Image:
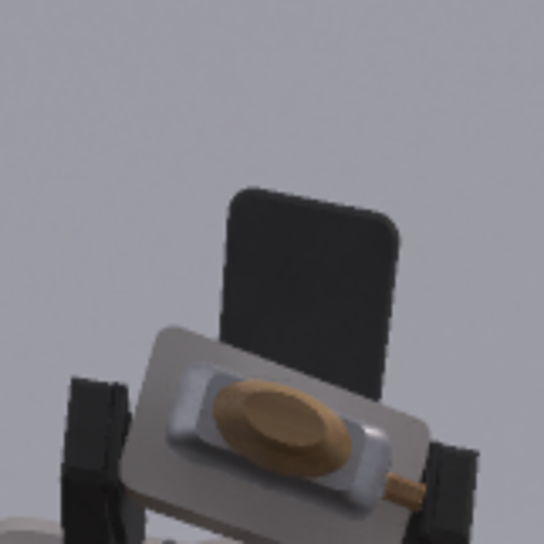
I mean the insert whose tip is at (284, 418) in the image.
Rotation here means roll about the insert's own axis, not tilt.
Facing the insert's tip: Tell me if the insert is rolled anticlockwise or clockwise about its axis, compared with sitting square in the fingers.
clockwise
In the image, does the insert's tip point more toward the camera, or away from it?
toward
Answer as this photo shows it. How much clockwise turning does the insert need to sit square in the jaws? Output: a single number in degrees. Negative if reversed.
-10
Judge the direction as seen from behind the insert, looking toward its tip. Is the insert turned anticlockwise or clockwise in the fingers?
anticlockwise
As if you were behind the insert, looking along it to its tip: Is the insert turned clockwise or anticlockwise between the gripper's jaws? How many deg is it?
anticlockwise, 10 degrees
